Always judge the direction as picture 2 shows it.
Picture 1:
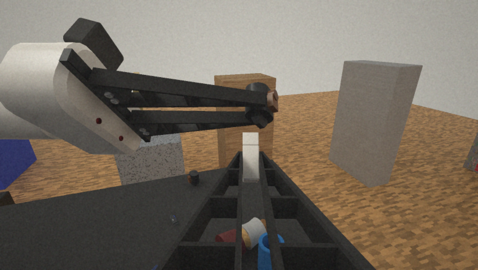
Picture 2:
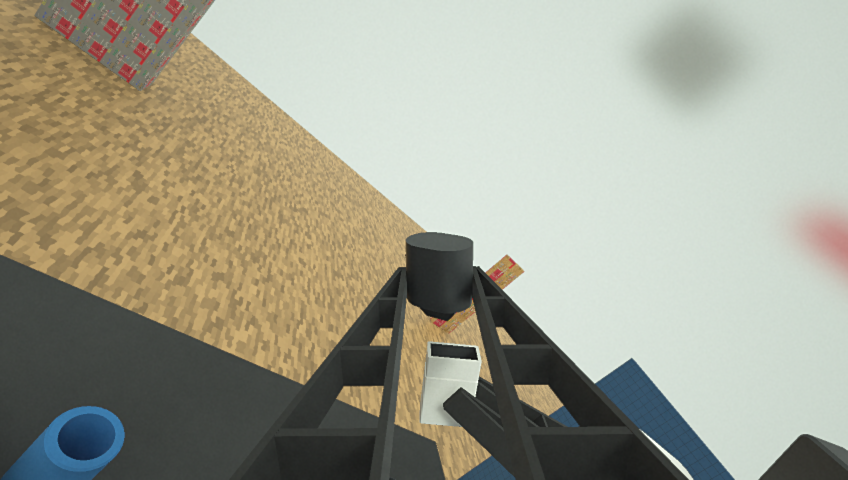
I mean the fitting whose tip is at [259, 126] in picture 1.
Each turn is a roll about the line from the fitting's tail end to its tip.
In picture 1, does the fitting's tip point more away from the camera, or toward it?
toward

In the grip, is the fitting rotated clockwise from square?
yes
